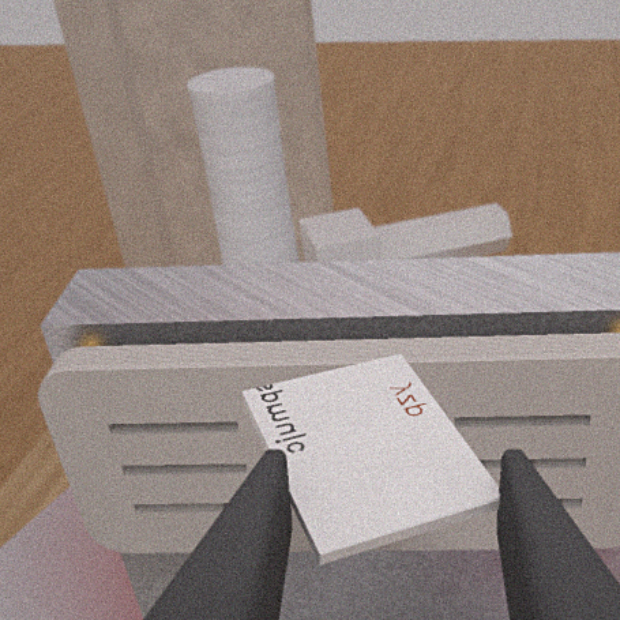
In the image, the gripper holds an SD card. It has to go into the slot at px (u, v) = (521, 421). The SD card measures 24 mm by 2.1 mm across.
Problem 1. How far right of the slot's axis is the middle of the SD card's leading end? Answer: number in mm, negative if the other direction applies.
-31.7

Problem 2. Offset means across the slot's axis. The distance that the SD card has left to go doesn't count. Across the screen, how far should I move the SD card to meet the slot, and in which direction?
31.7 mm to the right

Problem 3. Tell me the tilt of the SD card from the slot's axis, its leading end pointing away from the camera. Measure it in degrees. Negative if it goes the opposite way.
-4

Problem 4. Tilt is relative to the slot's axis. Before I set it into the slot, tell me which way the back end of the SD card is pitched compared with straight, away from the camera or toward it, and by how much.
Away from the camera by 4°

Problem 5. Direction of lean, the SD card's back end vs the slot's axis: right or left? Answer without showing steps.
right

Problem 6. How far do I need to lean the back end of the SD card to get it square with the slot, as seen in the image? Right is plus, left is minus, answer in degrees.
-26°

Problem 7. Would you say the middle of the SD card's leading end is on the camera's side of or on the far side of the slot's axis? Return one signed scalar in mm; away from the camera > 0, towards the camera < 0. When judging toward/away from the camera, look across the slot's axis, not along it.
-25.5

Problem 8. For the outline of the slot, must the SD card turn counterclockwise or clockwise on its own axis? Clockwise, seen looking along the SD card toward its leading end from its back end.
counterclockwise

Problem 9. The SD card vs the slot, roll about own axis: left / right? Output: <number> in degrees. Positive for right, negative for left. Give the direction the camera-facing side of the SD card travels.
+4
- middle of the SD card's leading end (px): (323,377)
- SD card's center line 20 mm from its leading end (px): (377,465)
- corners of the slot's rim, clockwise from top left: (454,417), (590,414), (589,425), (454,428)
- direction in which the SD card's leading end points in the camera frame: [-0.40, -0.60, 0.69]
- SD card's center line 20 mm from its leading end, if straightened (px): (306,468)
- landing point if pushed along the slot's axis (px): (338,296)
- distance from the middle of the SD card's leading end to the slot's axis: 40.7 mm
